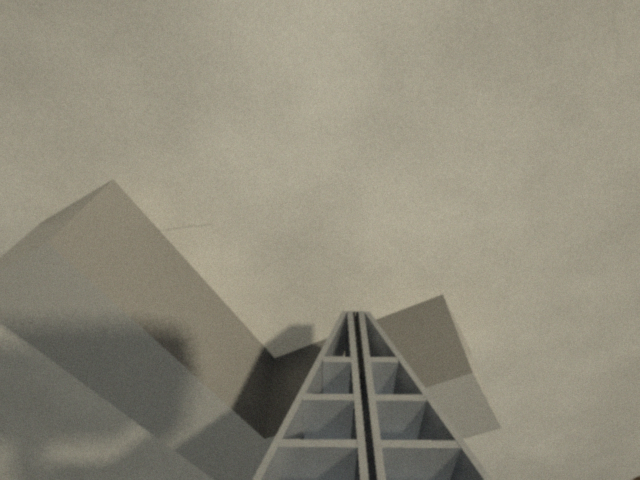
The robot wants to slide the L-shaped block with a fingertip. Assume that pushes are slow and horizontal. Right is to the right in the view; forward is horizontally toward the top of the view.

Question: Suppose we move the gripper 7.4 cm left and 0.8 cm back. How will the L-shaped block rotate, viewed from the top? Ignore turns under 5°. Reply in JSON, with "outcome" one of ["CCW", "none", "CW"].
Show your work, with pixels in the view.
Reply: The push goes from (354, 331) to (107, 349).
In the view, it goes mostly left.
The center of mass is at (258, 372). Projected to the push's height, it's at (257, 381).
The push's line passes above the center of mass.
Pushing left, above the center of mass, turns it counterclockwise.
Answer: {"outcome": "CCW"}
